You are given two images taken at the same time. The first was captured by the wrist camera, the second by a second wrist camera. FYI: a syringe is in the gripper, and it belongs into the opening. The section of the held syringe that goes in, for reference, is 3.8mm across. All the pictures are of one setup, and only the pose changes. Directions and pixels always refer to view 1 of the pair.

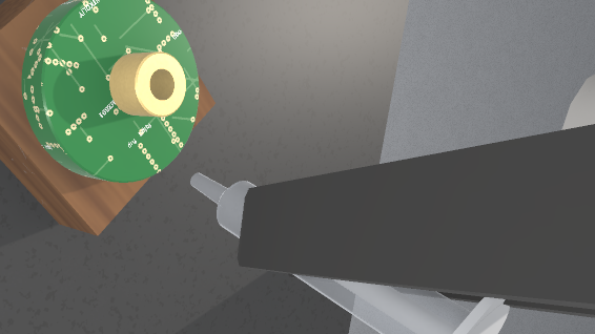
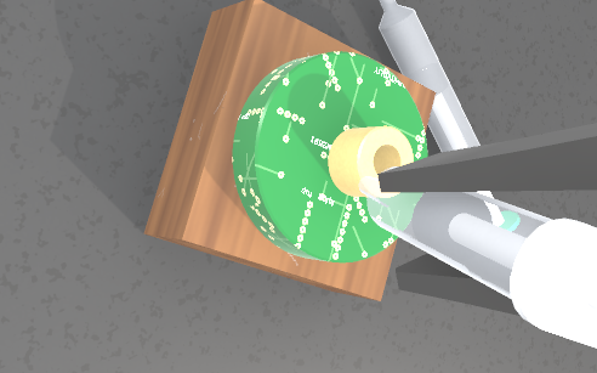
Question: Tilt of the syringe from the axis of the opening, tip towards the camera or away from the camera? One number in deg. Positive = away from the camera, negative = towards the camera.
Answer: -2

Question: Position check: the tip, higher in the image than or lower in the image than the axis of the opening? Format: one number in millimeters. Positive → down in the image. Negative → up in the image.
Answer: +20

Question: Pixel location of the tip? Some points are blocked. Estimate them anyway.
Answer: [196, 179]

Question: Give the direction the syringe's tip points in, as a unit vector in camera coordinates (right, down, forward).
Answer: [-0.65, -0.44, 0.62]

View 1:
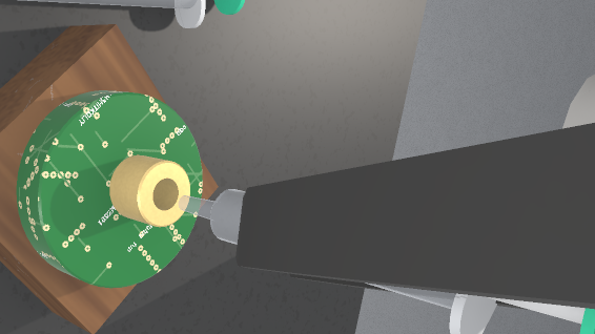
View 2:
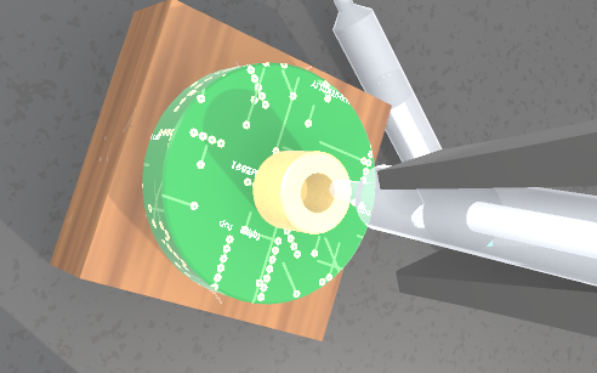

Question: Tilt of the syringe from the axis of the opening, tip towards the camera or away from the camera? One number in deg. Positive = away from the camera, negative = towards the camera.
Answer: -4

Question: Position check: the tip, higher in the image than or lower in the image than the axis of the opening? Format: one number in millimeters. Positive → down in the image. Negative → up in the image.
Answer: +1

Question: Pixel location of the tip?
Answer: [183, 202]

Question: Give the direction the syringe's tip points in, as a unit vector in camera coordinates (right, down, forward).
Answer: [-0.74, -0.21, 0.64]
